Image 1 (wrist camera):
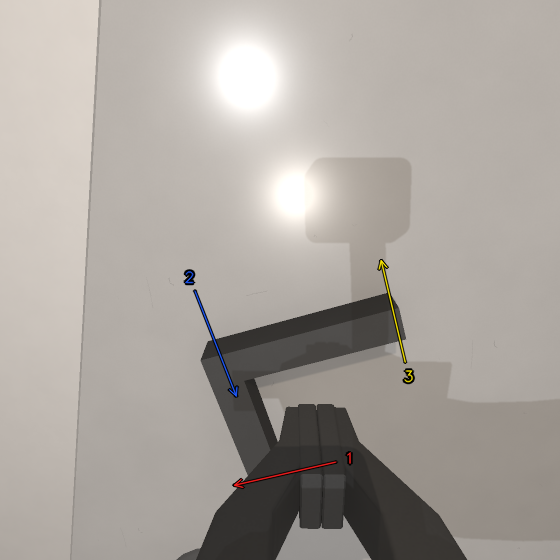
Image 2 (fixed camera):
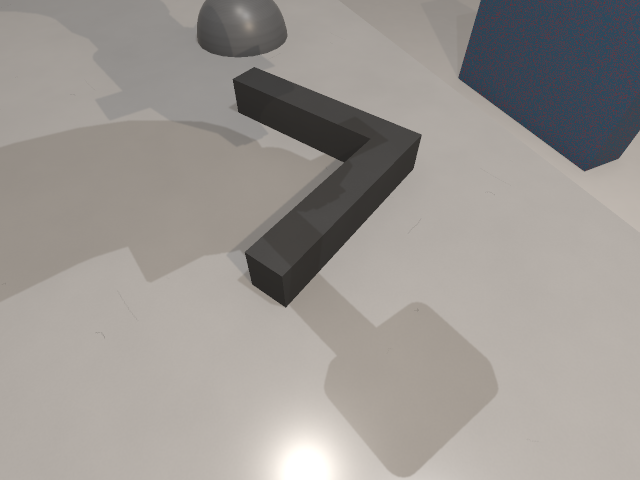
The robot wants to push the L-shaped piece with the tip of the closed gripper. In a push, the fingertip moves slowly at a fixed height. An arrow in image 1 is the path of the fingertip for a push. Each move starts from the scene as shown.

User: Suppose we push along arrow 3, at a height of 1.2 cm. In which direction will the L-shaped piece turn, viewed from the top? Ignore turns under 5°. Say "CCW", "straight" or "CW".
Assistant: CCW

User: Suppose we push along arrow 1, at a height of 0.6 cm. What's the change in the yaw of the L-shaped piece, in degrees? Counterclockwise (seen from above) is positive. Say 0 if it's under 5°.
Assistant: -30
